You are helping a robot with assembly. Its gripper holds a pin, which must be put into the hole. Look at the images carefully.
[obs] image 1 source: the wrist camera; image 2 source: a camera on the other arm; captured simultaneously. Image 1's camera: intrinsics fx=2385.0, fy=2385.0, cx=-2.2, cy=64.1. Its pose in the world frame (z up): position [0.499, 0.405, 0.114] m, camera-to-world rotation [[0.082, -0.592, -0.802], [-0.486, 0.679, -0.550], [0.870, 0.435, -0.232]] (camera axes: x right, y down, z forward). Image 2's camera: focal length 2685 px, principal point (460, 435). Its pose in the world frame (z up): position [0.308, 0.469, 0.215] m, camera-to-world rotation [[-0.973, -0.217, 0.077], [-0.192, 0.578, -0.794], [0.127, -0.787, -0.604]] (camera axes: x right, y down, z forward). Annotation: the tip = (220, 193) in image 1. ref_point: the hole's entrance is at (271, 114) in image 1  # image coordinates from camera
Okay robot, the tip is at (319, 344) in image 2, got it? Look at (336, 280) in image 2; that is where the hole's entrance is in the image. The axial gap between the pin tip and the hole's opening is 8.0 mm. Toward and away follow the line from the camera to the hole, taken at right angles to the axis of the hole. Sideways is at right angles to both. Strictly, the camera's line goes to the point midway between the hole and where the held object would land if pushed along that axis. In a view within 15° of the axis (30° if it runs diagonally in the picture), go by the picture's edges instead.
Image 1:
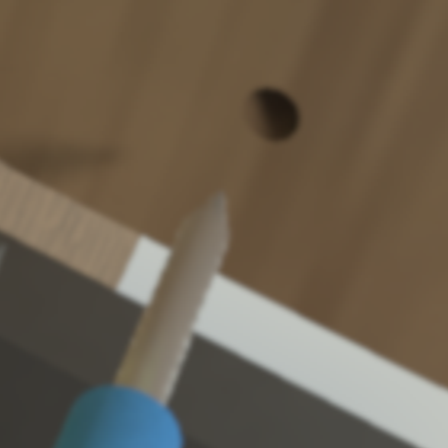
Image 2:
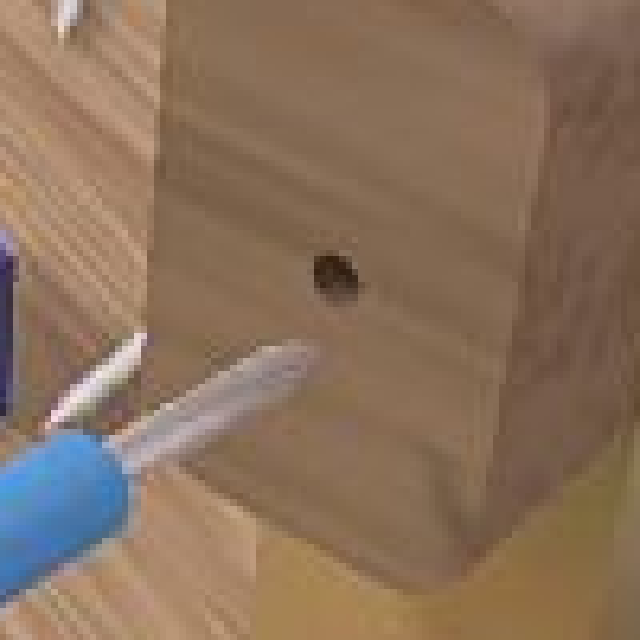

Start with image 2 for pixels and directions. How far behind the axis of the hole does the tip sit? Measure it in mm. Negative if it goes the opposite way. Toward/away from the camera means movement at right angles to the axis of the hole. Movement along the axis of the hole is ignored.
-2
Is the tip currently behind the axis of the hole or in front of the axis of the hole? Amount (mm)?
2 mm in front
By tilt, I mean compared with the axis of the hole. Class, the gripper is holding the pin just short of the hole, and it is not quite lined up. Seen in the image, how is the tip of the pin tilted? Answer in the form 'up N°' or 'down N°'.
down 3°
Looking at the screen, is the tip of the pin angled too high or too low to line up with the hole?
Too low
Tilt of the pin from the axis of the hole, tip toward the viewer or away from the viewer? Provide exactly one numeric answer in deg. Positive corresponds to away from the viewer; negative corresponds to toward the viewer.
9
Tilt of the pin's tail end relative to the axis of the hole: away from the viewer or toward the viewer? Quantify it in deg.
9° toward
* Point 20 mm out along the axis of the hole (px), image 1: (187, 221)
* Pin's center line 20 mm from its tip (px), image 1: (162, 336)
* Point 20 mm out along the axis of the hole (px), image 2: (185, 385)
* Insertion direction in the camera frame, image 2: [0.56, -0.45, 0.70]
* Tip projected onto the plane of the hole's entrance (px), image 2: (376, 303)
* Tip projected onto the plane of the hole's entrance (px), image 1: (252, 152)
